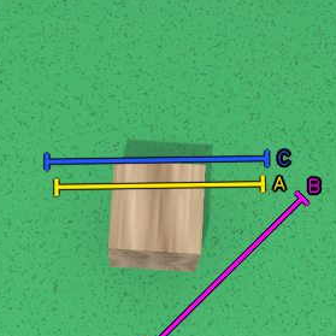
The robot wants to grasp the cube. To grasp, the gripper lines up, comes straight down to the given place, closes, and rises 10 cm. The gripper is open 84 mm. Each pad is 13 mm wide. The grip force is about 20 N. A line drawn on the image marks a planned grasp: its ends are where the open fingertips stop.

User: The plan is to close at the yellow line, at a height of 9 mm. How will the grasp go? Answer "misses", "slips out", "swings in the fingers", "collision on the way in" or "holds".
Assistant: holds
